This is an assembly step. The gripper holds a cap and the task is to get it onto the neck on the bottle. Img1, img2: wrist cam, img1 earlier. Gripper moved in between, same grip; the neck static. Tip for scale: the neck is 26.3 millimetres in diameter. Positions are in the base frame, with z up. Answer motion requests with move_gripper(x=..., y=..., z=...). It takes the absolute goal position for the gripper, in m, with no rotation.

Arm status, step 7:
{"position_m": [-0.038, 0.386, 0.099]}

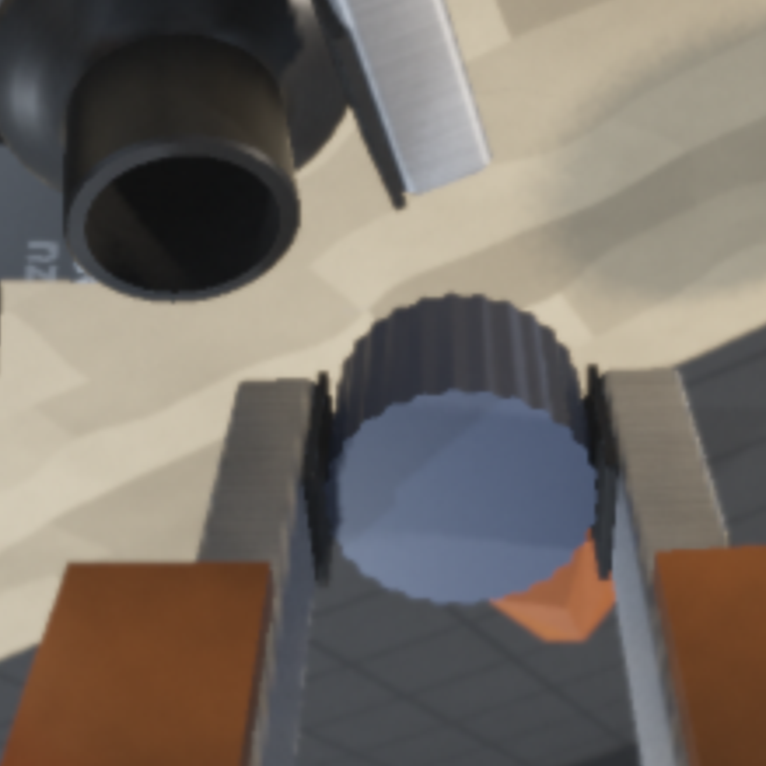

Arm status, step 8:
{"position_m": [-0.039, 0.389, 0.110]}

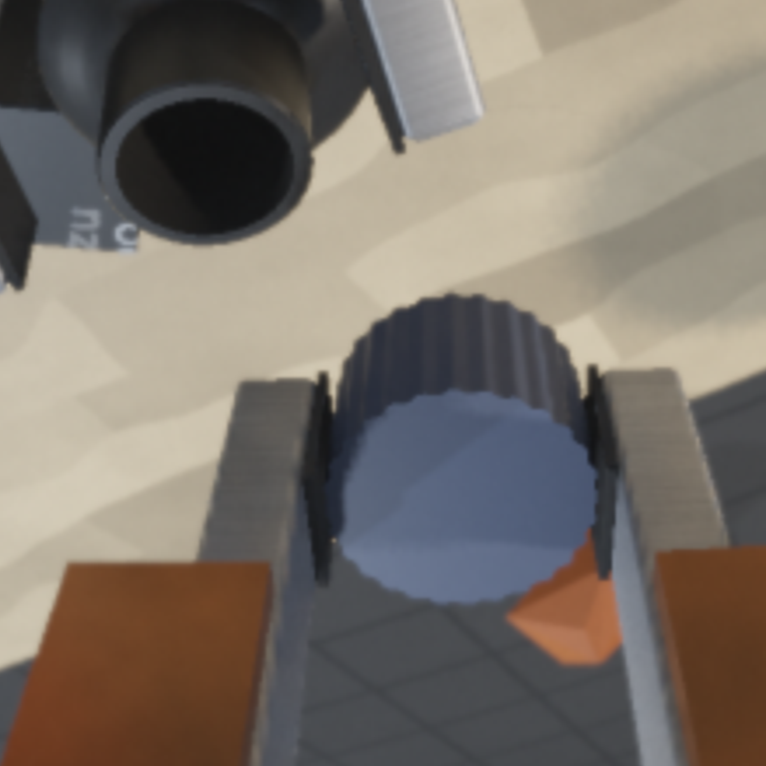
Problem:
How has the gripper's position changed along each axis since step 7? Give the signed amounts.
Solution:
[-0.001, 0.003, 0.011]

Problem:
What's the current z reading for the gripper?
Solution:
0.110 m

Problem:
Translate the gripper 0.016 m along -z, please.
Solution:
move_gripper(x=-0.039, y=0.389, z=0.094)
